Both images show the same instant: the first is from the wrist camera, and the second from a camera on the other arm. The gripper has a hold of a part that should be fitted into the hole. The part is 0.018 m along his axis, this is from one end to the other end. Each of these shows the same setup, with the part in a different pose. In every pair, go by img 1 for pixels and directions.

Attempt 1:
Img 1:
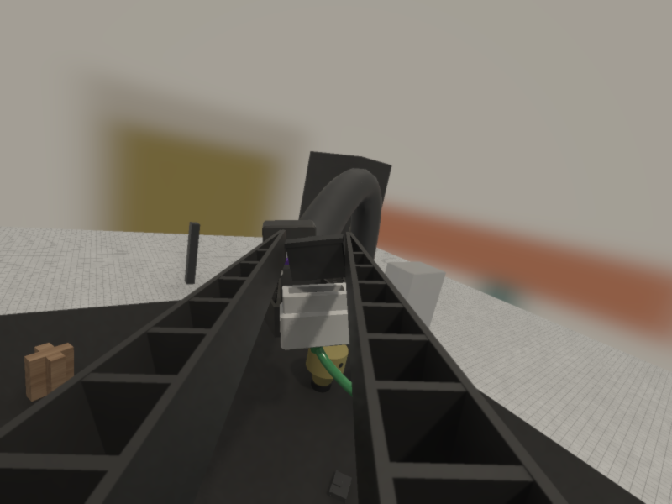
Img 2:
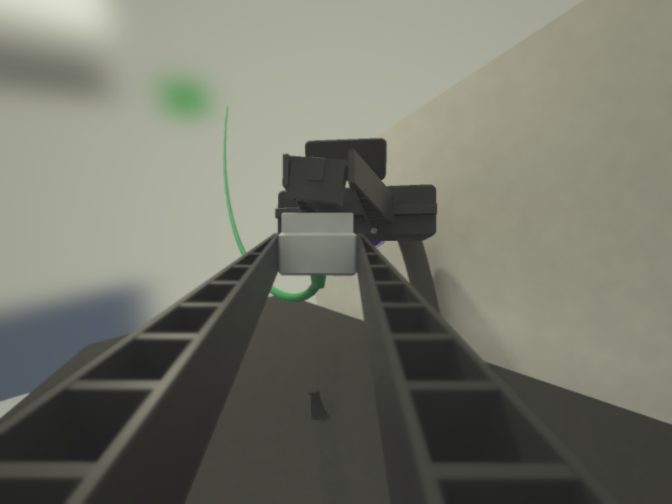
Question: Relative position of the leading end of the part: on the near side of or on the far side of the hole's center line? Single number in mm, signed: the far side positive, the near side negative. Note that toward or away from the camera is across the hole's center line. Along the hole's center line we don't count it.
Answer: +2

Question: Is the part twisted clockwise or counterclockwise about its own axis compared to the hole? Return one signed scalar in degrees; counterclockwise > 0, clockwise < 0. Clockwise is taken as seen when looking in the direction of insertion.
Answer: -16

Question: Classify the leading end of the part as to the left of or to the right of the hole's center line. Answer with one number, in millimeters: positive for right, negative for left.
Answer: +2

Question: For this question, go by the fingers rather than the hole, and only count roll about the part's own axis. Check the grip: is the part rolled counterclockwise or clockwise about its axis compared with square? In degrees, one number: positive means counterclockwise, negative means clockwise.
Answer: -6

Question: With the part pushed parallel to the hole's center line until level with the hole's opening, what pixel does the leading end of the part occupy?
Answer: (319, 287)

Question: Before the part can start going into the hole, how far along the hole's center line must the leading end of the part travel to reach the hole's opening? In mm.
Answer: 5 mm

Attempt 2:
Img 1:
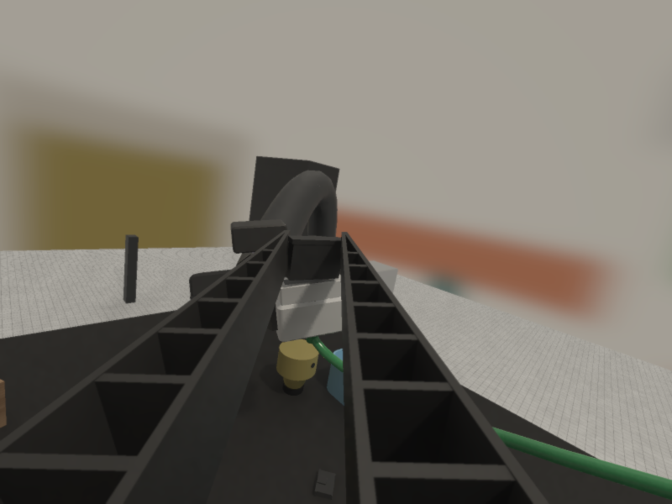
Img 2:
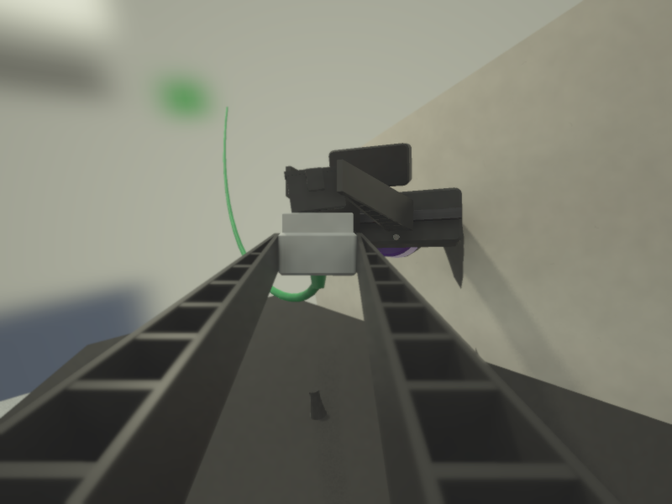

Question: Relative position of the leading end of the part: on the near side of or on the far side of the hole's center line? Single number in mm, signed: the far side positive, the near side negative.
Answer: -3

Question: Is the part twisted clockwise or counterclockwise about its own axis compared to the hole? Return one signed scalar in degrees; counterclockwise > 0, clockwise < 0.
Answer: +8

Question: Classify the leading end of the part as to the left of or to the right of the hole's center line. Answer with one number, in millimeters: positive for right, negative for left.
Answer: +1

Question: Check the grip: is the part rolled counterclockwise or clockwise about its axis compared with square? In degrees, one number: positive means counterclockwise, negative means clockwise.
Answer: +29

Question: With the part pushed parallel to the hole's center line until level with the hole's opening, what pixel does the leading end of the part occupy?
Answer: (312, 281)

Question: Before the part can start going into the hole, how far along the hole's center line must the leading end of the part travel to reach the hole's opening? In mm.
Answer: 2 mm

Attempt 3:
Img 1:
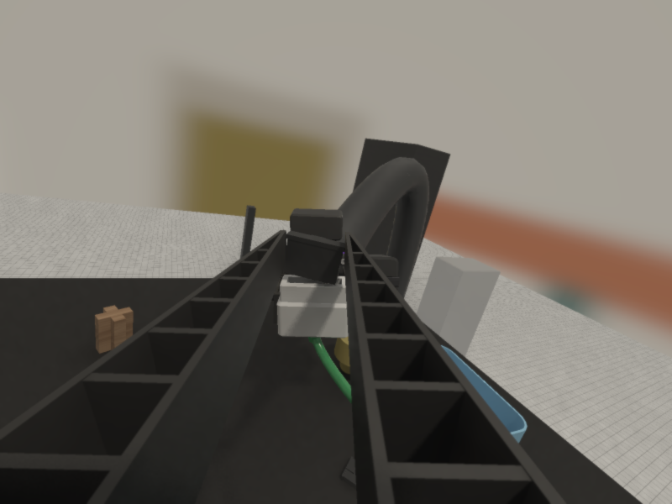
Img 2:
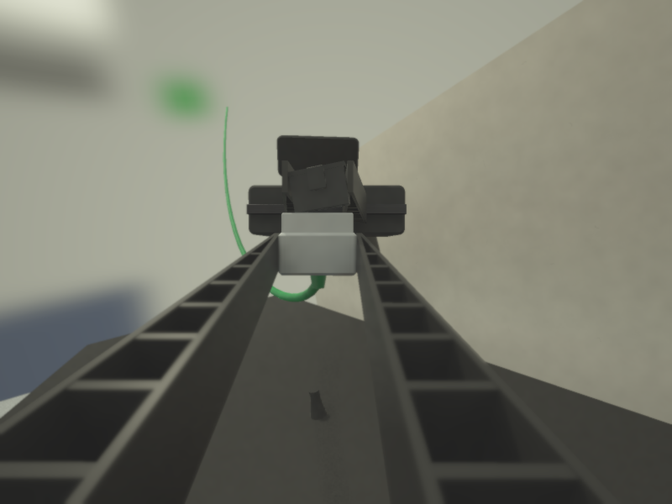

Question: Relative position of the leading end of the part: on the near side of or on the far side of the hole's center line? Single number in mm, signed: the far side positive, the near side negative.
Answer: -1

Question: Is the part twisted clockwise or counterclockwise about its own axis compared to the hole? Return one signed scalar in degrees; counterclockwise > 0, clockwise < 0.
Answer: -9

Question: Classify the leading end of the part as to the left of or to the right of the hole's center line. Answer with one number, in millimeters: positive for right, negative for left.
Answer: -2

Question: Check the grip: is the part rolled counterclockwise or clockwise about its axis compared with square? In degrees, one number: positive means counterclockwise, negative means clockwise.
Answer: -9

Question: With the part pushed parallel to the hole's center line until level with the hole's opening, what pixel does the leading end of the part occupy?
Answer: (310, 281)

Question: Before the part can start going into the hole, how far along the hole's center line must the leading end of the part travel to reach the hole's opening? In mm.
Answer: 2 mm
